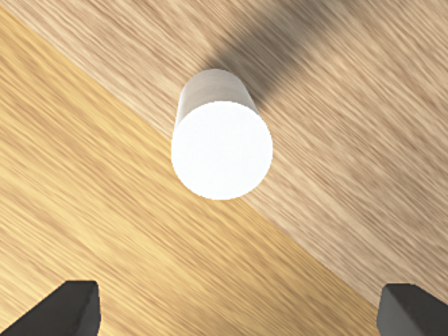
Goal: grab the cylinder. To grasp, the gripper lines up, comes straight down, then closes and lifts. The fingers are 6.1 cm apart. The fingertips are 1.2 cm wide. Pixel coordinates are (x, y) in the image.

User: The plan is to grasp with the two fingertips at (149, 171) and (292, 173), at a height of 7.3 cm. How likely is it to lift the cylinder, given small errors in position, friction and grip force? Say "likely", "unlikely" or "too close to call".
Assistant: too close to call
